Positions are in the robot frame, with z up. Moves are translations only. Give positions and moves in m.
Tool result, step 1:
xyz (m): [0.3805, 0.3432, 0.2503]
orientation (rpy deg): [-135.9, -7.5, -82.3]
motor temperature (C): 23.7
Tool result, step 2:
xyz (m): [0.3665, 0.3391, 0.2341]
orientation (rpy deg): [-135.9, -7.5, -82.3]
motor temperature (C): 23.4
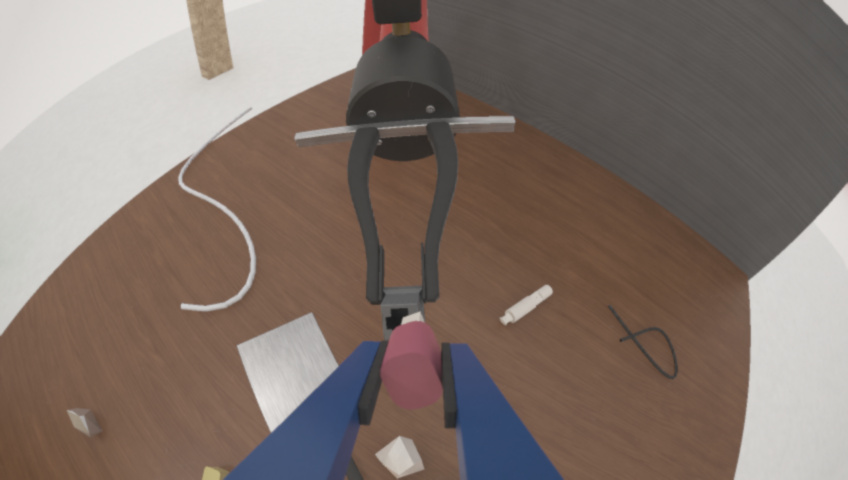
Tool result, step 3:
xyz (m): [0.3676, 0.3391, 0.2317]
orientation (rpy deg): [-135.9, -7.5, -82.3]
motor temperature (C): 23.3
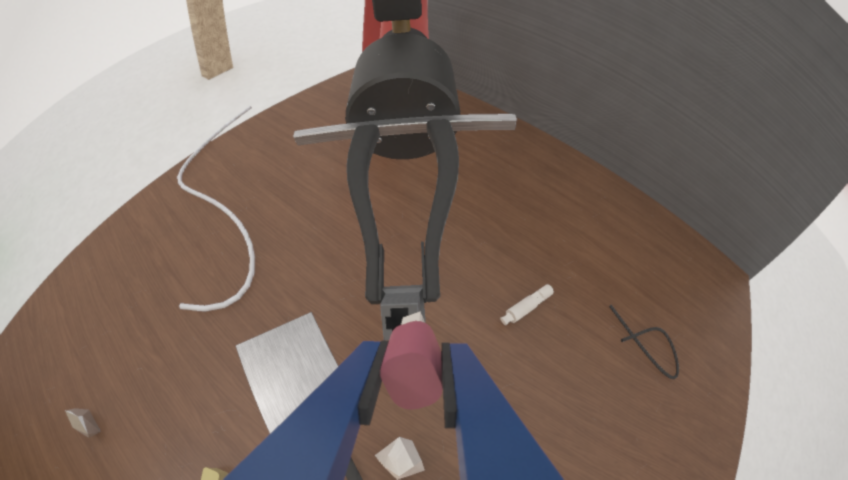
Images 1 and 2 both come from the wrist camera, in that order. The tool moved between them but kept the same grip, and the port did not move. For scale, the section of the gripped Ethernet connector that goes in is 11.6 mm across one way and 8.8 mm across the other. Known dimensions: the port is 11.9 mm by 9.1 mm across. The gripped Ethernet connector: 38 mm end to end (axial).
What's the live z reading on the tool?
0.2317
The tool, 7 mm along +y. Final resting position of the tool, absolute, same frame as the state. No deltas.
[0.3676, 0.3461, 0.2317]
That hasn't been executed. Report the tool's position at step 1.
[0.3805, 0.3432, 0.2503]
